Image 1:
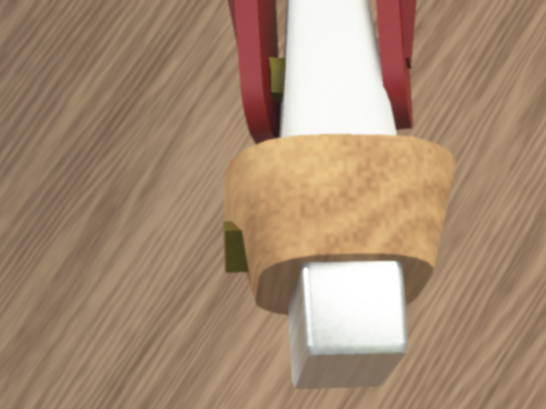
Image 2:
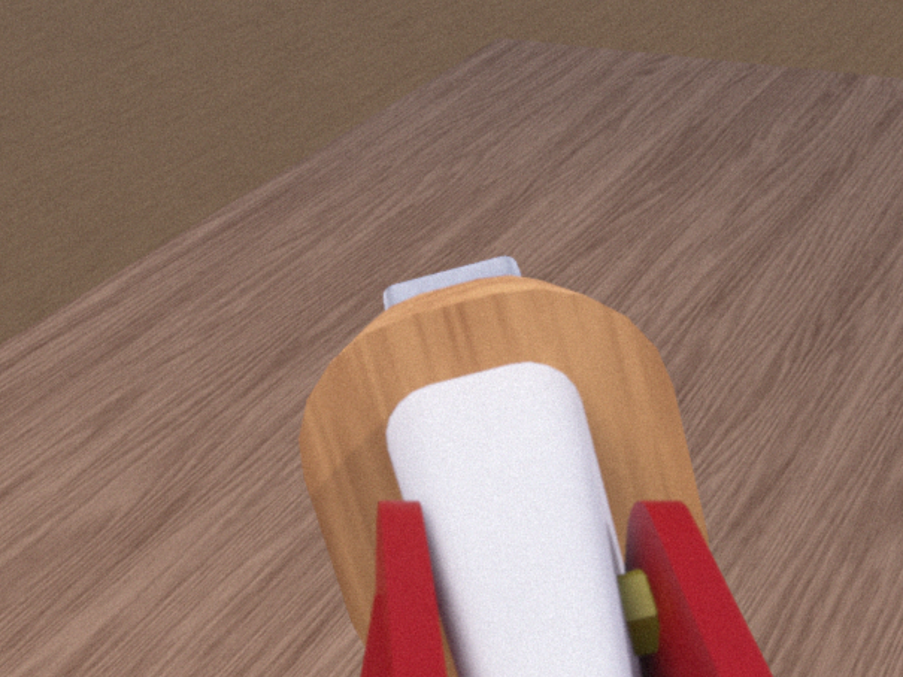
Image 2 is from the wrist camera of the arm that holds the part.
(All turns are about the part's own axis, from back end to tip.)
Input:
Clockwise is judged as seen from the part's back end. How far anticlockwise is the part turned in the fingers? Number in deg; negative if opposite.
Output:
16
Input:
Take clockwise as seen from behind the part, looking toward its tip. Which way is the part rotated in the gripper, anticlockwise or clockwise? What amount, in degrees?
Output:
16° anticlockwise
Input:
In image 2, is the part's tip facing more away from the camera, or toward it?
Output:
Away
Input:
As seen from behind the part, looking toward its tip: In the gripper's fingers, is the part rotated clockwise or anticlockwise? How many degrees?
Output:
16° anticlockwise
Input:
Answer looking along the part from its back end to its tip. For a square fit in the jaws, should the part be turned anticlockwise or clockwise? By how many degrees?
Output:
16° clockwise
